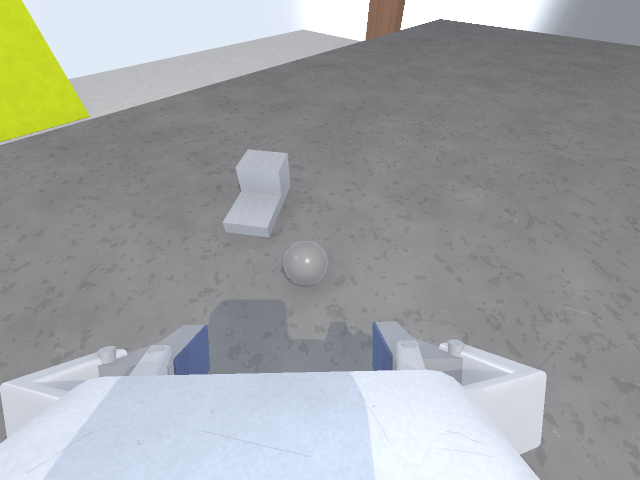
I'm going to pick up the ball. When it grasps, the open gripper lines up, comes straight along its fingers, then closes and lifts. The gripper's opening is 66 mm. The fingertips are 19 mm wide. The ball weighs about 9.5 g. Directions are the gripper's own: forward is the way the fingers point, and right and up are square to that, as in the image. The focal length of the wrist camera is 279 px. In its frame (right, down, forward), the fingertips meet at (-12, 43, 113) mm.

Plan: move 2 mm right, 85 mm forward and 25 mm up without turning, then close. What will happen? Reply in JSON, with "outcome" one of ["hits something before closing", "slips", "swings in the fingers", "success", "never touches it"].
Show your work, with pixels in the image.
Open fingertips: (256, 252) and (350, 250)
Their height above the table: 24 mm
Way in: clear.
The fingers overlap it by 13 mm from their tips.
Width at the pads: 29 mm
Once gripped, the pads press on it about 15° from head-on.
Weight: about 9.5 g
Center of mass: (305, 262)
The pads can hold that.
Answer: {"outcome": "success"}

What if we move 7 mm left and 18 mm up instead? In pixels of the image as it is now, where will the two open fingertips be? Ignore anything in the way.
(189, 304) and (355, 302)

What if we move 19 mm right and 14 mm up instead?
(254, 312) and (419, 310)

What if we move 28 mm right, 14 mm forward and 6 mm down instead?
(283, 342) and (426, 340)

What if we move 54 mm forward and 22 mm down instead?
(244, 338) and (353, 336)
